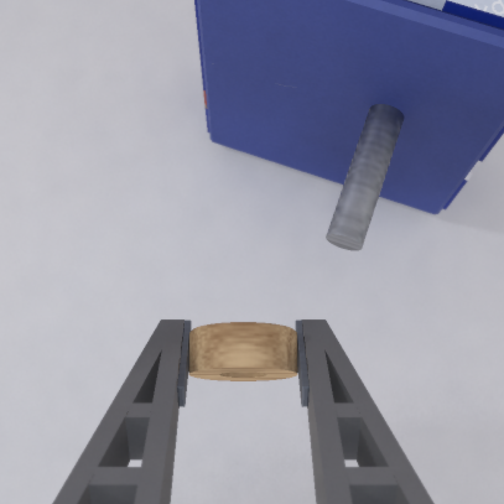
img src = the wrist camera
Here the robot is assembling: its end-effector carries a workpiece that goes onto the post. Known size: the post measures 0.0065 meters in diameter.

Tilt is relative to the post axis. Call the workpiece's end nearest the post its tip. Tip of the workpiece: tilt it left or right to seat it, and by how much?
Right by 20°
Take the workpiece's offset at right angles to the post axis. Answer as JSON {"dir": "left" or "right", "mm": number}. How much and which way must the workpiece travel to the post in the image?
{"dir": "right", "mm": 11}
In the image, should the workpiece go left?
No
